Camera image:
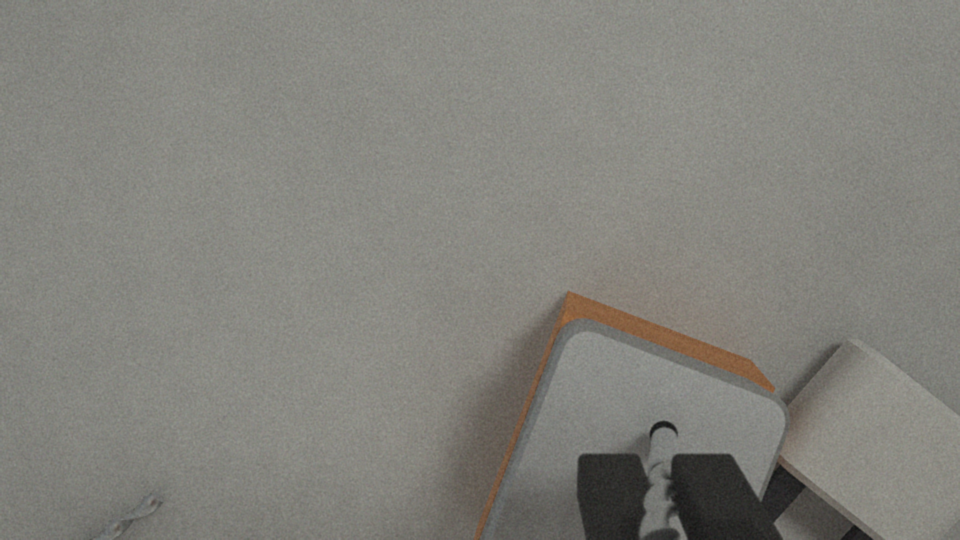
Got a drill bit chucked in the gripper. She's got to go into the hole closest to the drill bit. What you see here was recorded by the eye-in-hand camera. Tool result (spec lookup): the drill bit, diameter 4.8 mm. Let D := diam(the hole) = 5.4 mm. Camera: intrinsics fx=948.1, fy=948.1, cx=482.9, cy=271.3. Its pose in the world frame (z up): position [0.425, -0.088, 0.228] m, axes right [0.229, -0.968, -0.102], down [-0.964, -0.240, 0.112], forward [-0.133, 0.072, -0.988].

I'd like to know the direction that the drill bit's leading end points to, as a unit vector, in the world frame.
[-0.08, -0.12, -0.99]
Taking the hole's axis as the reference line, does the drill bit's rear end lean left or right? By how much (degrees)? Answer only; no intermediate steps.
left, 7.7 degrees
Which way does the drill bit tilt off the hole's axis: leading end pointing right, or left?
right
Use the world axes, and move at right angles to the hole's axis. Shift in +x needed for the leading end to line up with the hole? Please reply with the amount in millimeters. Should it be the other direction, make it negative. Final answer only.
0.1
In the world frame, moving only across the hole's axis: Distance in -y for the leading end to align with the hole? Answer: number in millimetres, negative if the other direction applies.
0.5
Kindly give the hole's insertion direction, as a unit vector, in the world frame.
[-0.11, 0.01, -0.99]
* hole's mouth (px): [663, 434]
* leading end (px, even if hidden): [664, 440]
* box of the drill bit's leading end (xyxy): [654, 429, 675, 450]
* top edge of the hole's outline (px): [663, 420]
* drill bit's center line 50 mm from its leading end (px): [661, 510]
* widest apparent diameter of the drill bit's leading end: 22 px
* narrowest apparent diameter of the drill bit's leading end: 21 px
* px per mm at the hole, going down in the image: 5.3
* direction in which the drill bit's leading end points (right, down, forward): [0.20, -0.01, 0.98]
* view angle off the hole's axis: 12.5 degrees
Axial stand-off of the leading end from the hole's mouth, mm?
Hard to tell when looking along the axis: probably 0 to 11 mm. A look from the side would help.
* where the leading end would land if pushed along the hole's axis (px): [661, 434]
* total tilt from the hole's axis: 7.7 degrees
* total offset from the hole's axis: 0.5 mm
